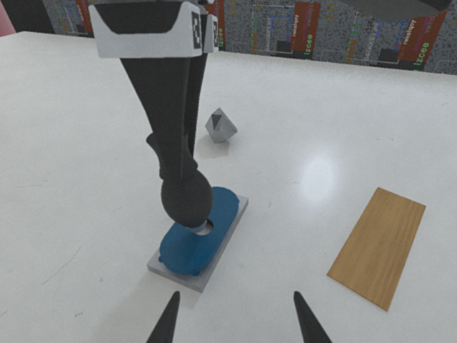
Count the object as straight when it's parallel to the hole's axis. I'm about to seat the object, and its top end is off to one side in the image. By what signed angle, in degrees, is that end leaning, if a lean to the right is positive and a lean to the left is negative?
-6.4°

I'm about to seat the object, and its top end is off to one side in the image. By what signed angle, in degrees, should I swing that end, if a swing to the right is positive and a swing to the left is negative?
6.4°

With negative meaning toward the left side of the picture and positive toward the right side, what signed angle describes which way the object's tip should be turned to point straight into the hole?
-6.4°

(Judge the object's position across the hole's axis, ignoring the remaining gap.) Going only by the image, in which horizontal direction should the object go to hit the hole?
Rightward

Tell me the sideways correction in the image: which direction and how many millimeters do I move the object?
Right, 3.5 mm

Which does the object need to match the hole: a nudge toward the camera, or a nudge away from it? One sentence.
It needs a nudge away from the camera.

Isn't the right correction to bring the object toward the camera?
No

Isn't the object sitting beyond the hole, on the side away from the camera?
No

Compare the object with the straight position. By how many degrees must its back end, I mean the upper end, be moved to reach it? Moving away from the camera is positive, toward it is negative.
-6.9°
